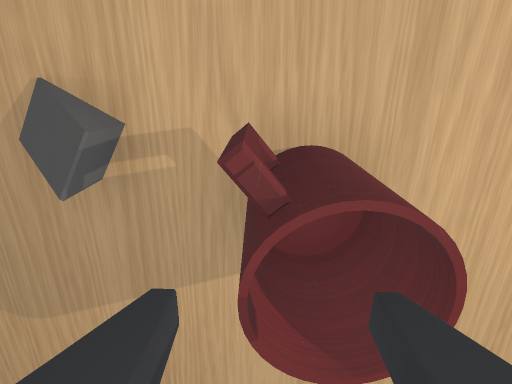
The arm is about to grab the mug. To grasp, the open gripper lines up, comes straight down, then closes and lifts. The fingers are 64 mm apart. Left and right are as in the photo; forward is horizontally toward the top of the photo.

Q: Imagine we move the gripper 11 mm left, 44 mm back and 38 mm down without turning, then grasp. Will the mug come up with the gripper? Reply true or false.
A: false
